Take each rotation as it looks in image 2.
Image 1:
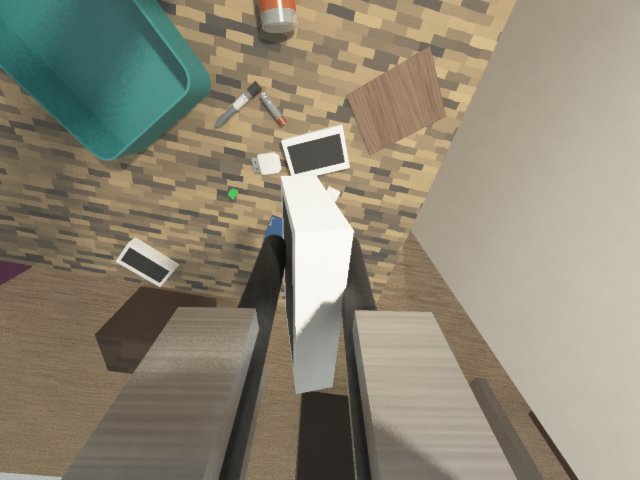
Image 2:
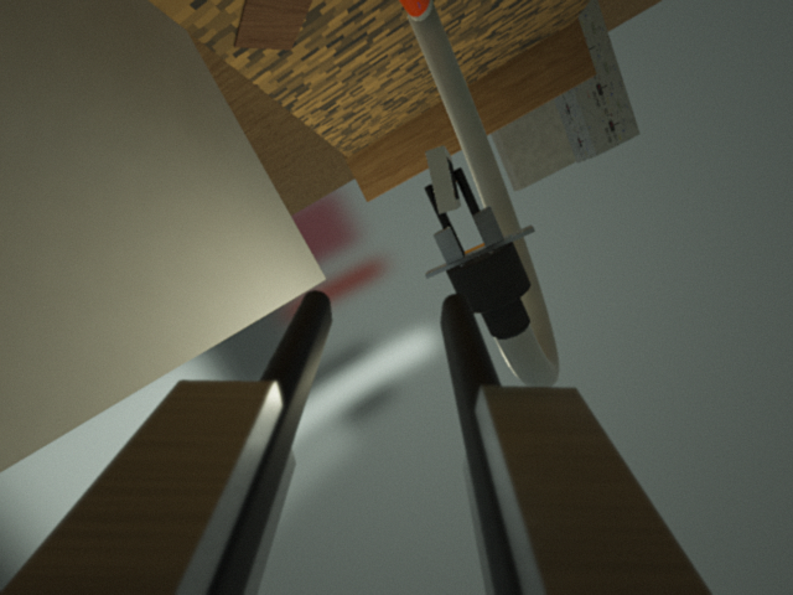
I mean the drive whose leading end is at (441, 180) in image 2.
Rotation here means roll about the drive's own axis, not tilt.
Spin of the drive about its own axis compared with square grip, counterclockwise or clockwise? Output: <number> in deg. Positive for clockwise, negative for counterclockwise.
12
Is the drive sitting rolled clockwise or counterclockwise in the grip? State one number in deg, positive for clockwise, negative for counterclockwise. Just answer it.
12
